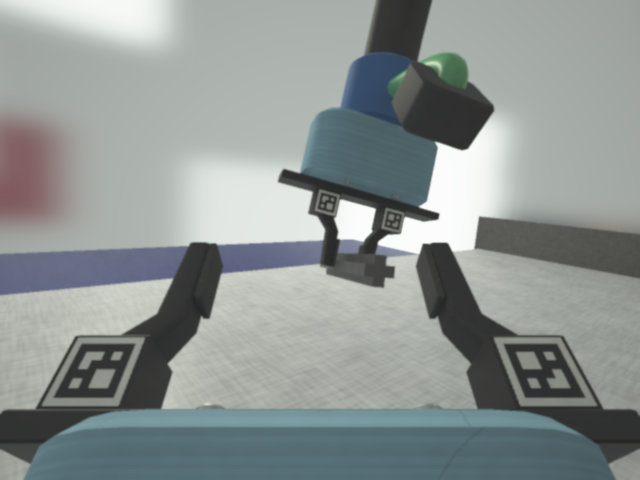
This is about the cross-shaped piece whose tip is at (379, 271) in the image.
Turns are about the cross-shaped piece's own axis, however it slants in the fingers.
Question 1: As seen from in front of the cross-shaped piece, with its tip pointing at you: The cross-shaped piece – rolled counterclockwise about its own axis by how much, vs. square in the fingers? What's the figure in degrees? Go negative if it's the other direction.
7
